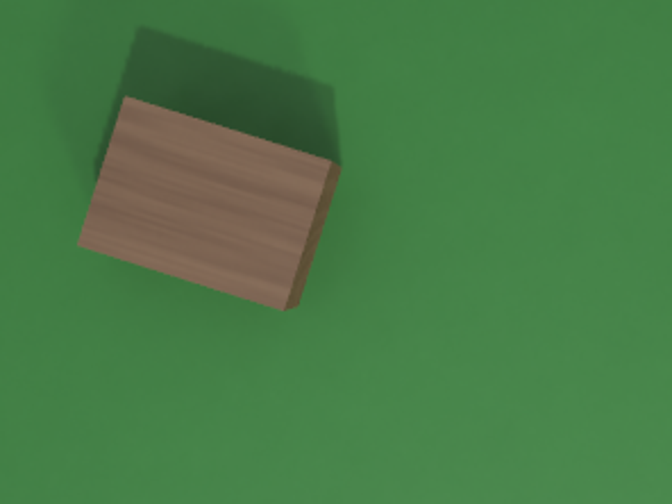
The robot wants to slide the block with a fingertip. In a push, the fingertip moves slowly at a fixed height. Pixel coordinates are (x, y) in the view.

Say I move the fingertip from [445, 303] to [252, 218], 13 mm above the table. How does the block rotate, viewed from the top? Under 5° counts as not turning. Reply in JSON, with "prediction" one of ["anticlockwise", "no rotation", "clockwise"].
{"prediction": "no rotation"}

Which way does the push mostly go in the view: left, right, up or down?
left
